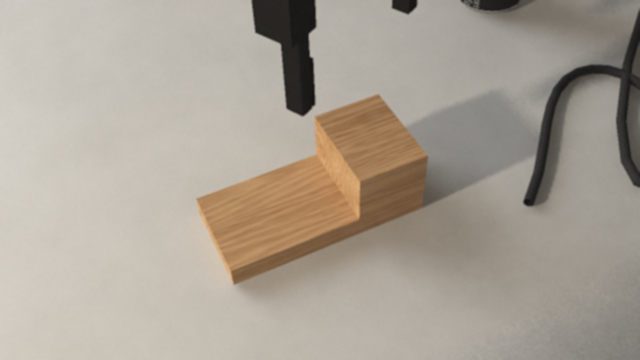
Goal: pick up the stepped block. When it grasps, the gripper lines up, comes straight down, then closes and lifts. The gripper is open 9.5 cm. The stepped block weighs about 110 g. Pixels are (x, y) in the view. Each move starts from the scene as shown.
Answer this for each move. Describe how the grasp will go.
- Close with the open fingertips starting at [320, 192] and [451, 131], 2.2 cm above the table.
It's held firmly, and lifts cleanly.
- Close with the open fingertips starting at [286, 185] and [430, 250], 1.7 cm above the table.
It slips out as the fingers close.
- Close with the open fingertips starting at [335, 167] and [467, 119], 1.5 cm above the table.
A finger hits the stepped block on the way in.
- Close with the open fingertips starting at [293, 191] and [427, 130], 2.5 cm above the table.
It's held firmly, and lifts cleanly.
